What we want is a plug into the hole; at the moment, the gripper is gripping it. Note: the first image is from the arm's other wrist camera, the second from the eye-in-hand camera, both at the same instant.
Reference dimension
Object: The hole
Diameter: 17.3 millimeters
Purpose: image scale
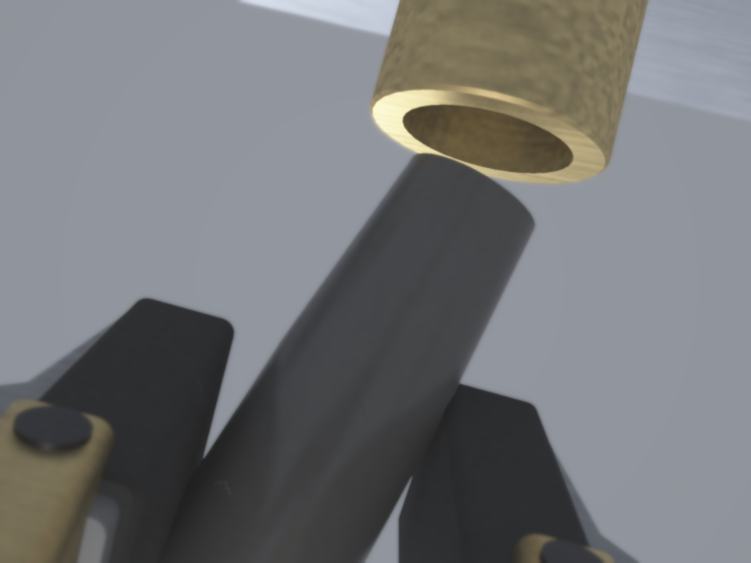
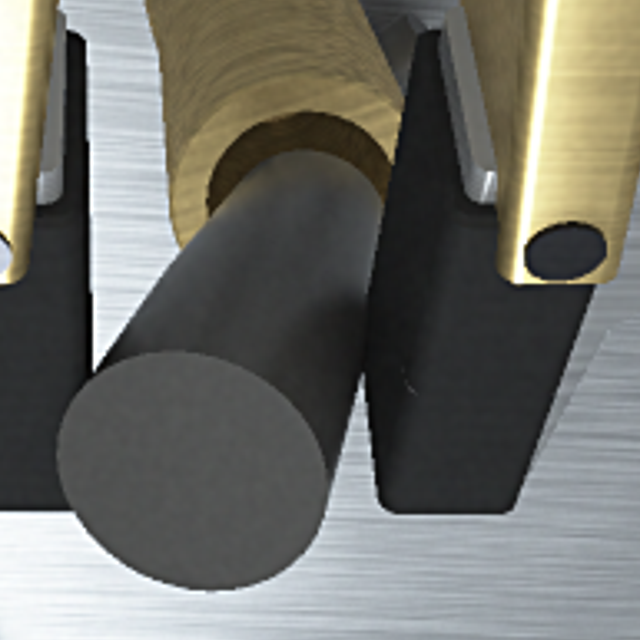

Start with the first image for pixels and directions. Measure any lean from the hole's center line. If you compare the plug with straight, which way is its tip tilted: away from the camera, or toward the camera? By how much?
Away from the camera, 4 degrees
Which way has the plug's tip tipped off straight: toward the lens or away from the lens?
Away from the lens, by 4°.
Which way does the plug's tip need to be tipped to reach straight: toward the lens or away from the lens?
Toward the lens, by 4°.
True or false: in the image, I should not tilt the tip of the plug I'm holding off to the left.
False
